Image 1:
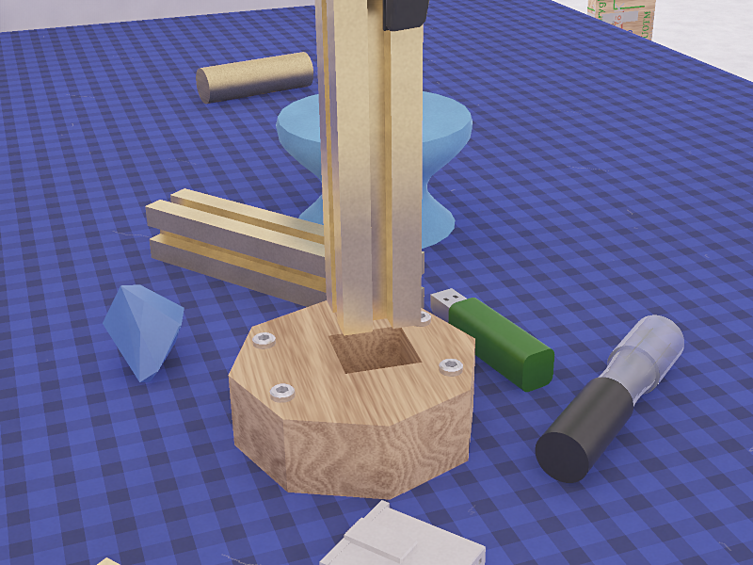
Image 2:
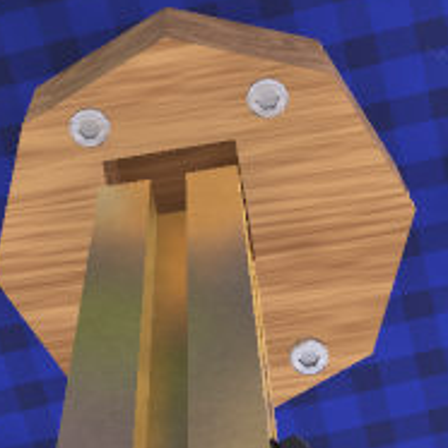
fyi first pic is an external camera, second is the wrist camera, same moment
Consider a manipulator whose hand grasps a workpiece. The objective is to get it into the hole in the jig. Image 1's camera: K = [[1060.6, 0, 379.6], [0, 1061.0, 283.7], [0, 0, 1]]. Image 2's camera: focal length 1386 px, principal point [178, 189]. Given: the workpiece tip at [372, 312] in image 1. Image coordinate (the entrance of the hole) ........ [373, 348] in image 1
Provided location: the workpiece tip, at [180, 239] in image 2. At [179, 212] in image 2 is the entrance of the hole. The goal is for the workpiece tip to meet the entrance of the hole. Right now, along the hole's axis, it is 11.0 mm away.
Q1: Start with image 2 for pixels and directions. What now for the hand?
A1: It's lined up and straight, so push it straight in.
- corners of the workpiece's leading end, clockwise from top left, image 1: [326, 300], [399, 290], [421, 324], [344, 335]
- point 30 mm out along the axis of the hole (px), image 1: [372, 244]
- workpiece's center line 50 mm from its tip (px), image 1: [369, 126]
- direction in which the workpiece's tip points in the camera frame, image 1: [0.01, 0.89, 0.45]
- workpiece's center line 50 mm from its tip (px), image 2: [179, 406]
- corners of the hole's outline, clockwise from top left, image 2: [101, 161], [234, 139], [255, 261], [126, 282]
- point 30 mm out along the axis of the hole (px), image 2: [180, 292]
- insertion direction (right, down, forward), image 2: [0.00, -0.34, 0.94]
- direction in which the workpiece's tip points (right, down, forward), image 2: [0.00, -0.34, 0.94]
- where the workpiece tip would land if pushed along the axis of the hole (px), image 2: [180, 213]
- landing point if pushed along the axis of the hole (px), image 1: [373, 348]
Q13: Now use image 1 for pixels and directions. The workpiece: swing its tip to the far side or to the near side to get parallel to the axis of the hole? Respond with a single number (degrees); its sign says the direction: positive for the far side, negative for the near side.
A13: 0
